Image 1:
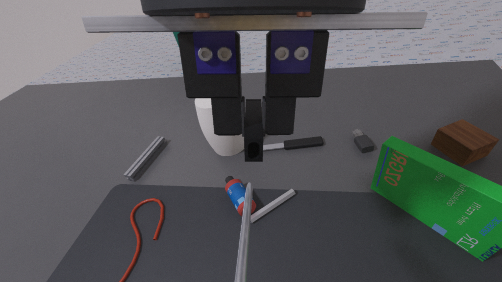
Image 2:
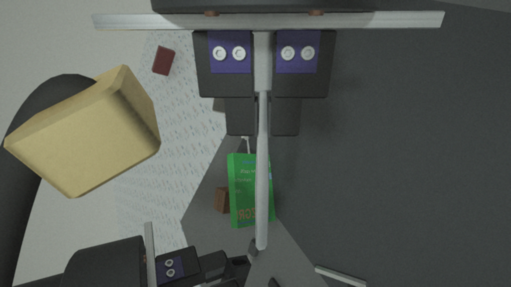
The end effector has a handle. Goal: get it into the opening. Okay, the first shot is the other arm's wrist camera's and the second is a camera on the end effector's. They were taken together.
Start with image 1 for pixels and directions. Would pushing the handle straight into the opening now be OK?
No. Swing the handle's rear end 2° right and 18° away from the camera, pivoting on its leading end. Roll it 10° counterclockwise, as seen from its rear end. Move the handle 2.1 mm right and 13.1 mm toward the camera. Then slide it straight in.
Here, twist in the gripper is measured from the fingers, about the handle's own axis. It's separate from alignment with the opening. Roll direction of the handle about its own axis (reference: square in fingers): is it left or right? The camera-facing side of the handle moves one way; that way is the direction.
left
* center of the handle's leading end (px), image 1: [249, 186]
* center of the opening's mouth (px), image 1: [253, 151]
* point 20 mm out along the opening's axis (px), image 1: [253, 183]
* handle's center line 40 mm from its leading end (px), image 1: [242, 255]
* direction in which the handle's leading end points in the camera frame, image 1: [0.04, -0.36, 0.93]
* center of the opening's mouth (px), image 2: [239, 261]
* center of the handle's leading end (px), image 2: [261, 248]
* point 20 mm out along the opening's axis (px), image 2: [246, 238]
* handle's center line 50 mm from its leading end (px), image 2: [262, 192]
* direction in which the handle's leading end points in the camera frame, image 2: [0.01, 0.88, 0.47]
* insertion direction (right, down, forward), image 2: [-0.26, 0.91, 0.31]
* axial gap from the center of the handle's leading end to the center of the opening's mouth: 11.3 mm
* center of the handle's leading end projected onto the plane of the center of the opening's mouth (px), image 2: [257, 261]
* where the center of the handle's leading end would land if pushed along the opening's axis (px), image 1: [249, 169]
